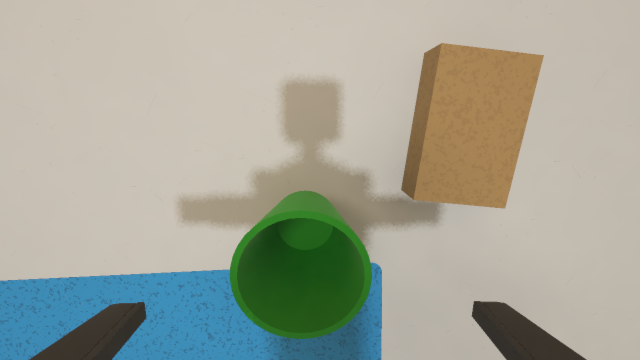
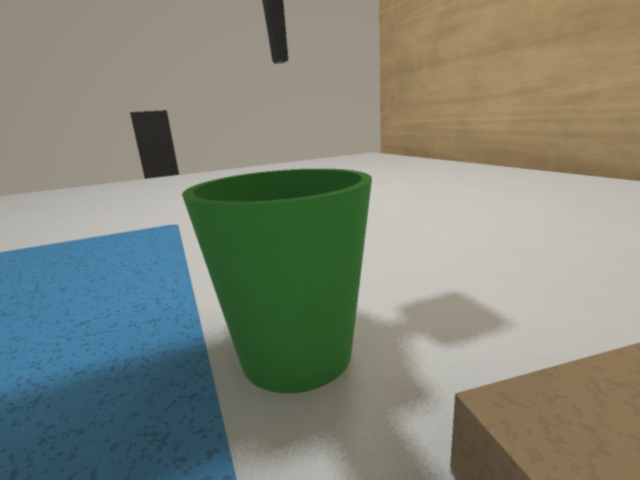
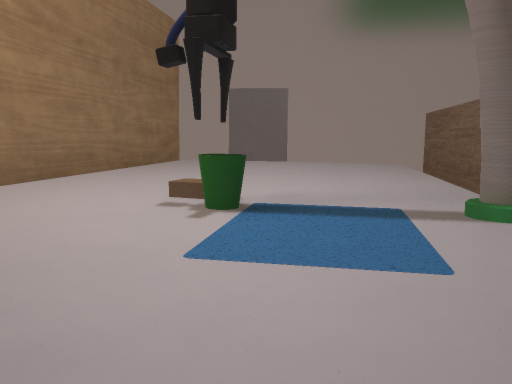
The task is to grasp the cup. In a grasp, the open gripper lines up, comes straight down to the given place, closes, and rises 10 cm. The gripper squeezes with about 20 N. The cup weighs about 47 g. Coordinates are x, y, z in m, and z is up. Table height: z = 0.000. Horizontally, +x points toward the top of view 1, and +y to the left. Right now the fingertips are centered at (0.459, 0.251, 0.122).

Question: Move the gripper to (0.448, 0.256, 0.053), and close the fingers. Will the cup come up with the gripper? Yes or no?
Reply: Yes

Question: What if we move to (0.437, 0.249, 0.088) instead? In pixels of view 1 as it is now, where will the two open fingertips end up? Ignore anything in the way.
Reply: (202, 303) and (429, 302)
